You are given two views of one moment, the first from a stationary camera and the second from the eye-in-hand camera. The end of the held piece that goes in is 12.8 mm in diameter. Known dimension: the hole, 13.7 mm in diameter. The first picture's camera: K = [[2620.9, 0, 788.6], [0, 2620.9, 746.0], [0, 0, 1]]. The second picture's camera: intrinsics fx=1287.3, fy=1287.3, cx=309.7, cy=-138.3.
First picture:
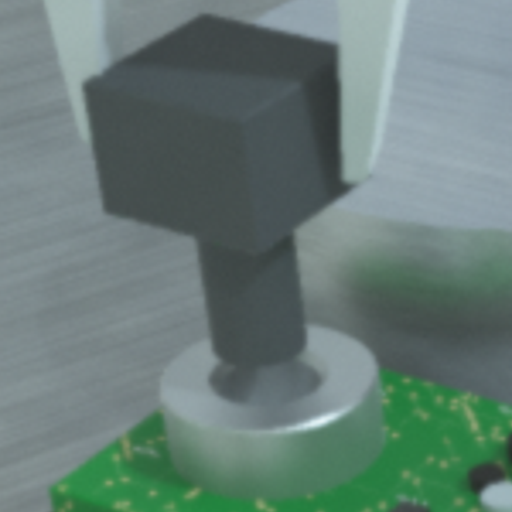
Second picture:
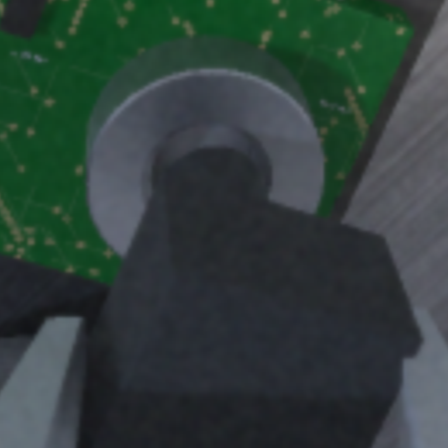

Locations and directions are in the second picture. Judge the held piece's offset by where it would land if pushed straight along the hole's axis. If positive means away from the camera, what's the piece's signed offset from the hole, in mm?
-1.1 mm
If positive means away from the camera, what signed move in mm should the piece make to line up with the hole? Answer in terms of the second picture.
+1.1 mm
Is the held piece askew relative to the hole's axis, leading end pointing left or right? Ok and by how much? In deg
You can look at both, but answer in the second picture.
0.0 deg
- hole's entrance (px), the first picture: [269, 375]
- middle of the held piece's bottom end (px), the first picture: [259, 343]
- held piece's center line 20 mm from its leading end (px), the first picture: [241, 208]
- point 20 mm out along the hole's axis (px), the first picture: [251, 242]
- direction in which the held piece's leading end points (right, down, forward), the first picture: [0.00, 0.79, 0.62]
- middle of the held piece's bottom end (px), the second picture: [212, 194]
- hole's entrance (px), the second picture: [206, 180]
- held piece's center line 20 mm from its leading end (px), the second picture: [228, 292]
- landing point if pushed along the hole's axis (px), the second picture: [209, 171]
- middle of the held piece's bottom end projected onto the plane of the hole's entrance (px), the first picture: [264, 379]
